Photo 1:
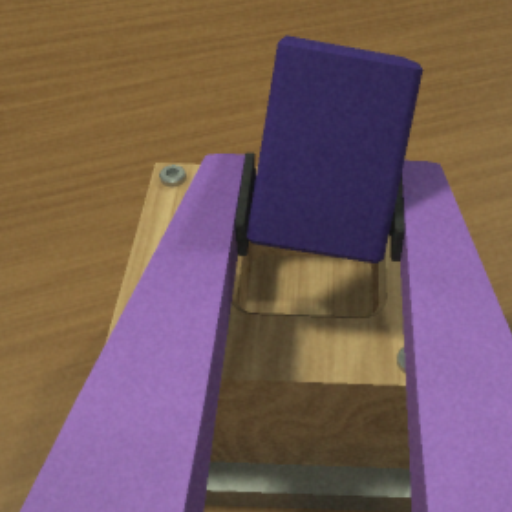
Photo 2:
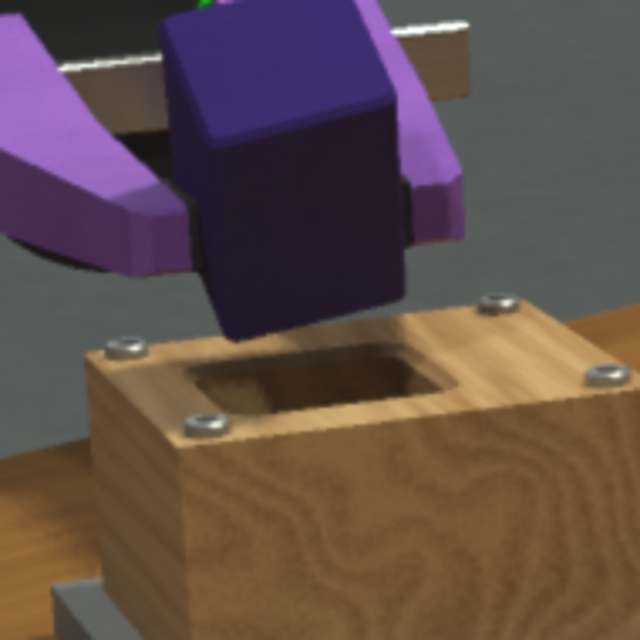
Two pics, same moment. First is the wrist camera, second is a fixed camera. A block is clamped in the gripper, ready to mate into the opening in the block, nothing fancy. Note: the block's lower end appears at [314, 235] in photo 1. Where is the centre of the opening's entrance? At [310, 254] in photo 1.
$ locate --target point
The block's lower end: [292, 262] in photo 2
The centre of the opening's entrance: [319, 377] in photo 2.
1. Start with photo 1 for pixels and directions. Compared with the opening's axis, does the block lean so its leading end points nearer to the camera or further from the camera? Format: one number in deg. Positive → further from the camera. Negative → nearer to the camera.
-32

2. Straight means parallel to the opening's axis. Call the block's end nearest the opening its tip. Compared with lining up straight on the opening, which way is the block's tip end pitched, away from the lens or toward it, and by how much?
Toward the lens, 32°

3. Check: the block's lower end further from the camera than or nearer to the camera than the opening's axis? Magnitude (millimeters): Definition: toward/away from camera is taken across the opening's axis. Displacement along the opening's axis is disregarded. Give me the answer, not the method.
nearer, 7.8 mm

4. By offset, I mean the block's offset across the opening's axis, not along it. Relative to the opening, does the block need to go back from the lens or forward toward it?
Back from the lens, 7.8 mm.

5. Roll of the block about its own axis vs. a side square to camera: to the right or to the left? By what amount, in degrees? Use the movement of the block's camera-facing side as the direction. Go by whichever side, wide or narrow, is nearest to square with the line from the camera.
right, 4°

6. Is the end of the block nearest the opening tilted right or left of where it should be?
left

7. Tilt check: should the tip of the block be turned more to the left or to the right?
right

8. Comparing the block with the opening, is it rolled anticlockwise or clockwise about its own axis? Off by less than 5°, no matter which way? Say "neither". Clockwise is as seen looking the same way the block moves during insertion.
neither
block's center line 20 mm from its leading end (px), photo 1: [331, 142]
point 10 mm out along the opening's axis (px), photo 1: [310, 225]
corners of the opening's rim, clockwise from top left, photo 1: [248, 203], [377, 208], [380, 312], [234, 307]
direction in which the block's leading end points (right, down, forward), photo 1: [-0.18, 0.96, 0.23]
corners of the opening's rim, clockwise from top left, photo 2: [187, 368], [394, 342], [455, 388], [238, 415]
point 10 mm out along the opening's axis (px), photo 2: [315, 308]
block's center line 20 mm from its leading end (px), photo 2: [284, 158]
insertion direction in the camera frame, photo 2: [0.07, 0.92, 0.39]
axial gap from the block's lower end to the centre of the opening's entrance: 15.3 mm
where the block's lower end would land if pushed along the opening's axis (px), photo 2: [298, 367]
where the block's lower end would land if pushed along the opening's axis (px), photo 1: [313, 281]

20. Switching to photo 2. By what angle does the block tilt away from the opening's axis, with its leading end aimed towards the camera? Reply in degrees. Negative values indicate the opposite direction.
-33

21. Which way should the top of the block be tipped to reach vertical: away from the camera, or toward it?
away

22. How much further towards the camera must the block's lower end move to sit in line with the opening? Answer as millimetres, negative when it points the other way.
7.3
